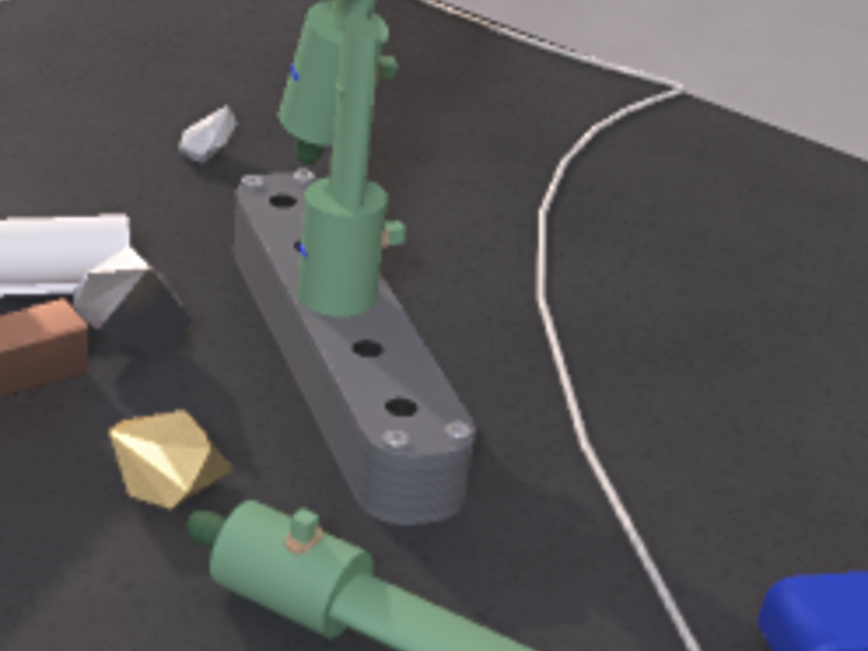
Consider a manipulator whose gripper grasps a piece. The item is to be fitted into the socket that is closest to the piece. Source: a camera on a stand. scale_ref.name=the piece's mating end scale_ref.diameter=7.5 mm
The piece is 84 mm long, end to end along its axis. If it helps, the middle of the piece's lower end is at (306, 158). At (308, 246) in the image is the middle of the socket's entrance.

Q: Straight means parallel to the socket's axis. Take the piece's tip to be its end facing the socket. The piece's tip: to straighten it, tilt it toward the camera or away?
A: Toward, by 8°.
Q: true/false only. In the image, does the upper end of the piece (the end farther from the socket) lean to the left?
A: false
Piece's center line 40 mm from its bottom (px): (347, 24)
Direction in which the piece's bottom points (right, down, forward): [-0.16, 0.67, 0.72]
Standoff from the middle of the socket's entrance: 26.1 mm
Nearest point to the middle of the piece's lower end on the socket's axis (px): (315, 158)
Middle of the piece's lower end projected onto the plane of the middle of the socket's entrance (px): (299, 246)
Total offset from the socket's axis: 2.5 mm
